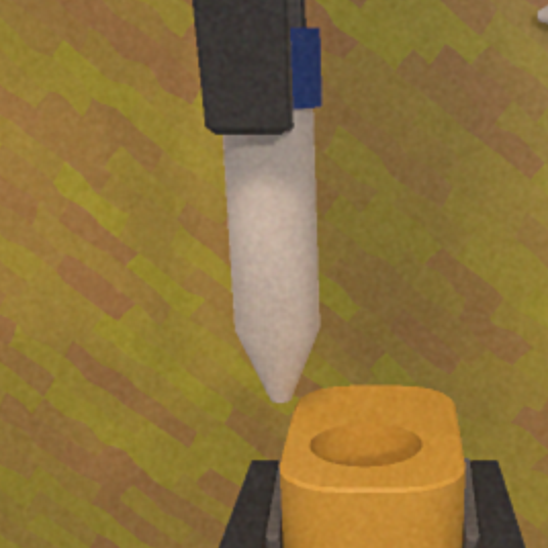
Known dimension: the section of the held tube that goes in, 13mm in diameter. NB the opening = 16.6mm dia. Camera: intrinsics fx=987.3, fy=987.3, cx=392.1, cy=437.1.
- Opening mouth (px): [366, 443]
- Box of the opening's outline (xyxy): [309, 423, 422, 466]
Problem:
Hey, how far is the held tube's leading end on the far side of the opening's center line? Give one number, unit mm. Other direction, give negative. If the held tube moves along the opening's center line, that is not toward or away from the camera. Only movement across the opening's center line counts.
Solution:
13
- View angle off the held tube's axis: 70°
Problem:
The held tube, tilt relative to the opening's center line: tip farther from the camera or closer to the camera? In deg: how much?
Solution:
0°
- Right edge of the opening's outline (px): [422, 442]
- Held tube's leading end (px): [281, 399]
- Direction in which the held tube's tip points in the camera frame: [0.00, 0.92, 0.38]
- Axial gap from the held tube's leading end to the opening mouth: 3 mm
